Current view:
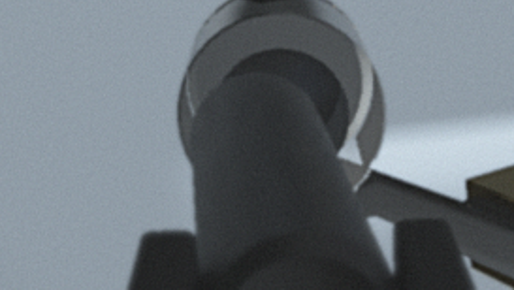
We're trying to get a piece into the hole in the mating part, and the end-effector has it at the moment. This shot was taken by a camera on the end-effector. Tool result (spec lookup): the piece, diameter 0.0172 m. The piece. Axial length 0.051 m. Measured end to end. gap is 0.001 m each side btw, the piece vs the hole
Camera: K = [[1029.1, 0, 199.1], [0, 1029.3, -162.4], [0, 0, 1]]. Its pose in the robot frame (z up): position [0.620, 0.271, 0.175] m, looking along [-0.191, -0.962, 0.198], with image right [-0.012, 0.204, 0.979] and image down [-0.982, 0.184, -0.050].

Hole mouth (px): (281,116)
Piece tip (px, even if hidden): (255,134)
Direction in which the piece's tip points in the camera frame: [-0.03, -0.04, 1.00]
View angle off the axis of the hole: 17°
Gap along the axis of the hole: 0.0111 m
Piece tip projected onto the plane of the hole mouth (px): (256,110)
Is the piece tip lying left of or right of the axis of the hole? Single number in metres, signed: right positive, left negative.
-0.0035
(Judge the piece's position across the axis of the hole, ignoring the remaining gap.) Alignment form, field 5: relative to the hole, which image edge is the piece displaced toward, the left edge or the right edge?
Left edge
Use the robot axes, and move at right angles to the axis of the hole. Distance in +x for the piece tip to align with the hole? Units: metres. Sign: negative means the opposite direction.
-0.0008
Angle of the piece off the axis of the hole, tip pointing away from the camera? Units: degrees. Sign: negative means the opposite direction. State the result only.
-1
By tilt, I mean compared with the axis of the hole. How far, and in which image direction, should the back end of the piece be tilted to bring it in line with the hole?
5° to the left
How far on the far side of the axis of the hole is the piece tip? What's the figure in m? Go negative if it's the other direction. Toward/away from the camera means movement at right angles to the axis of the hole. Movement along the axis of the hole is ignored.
-0.0008
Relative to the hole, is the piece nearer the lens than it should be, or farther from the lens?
Nearer
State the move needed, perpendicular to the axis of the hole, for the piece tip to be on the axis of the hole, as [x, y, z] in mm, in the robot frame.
[-0.8, 1.0, 3.3]
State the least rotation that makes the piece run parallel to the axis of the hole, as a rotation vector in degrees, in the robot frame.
[-5, 1, -1]
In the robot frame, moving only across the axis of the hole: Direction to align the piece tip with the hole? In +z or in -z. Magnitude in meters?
+z, 0.0033 m
